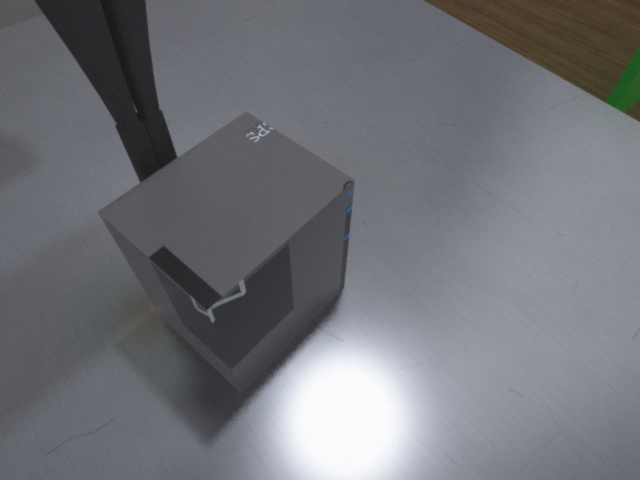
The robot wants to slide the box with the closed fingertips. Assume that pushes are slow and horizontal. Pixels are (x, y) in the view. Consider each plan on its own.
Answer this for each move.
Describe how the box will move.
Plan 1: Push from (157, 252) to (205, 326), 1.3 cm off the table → It slides, and turns counterclockwise by about 35° (seen from above).
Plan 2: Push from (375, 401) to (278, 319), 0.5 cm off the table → It slides along with almost no turn.
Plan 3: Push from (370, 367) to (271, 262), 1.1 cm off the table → It slides, and turns counterclockwise by about 20° (seen from above).
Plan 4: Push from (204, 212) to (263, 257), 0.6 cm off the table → It slides, and turns clockwise by about 15° (seen from above).
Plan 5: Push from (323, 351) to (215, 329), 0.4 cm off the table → It slides, and turns clockwise by about 25° (seen from above).
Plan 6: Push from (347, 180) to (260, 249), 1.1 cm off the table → It slides, and turns counterclockwise by about 10° (seen from above).
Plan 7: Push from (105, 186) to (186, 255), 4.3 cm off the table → It slides, and turns counterclockwise by about 10° (seen from above).
